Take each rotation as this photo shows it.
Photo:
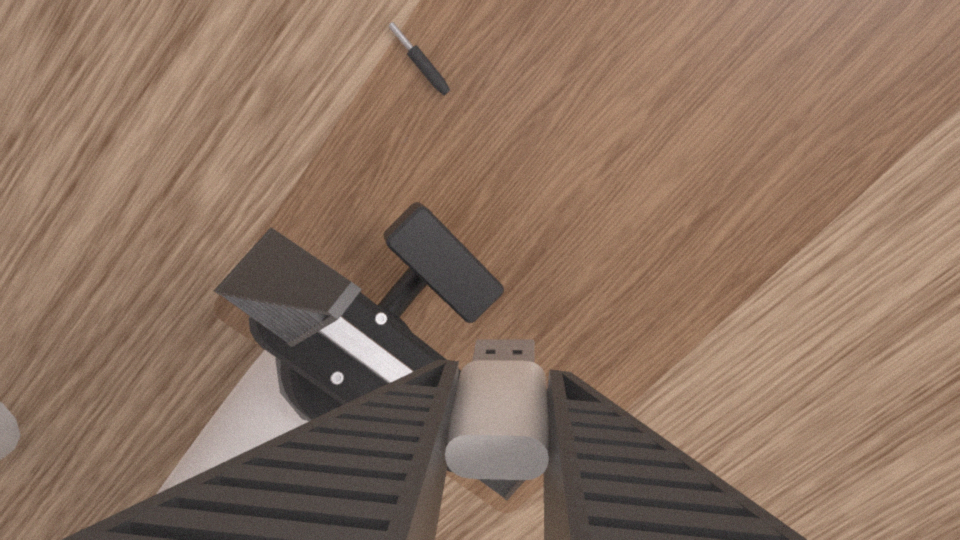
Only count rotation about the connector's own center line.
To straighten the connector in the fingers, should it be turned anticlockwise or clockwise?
clockwise
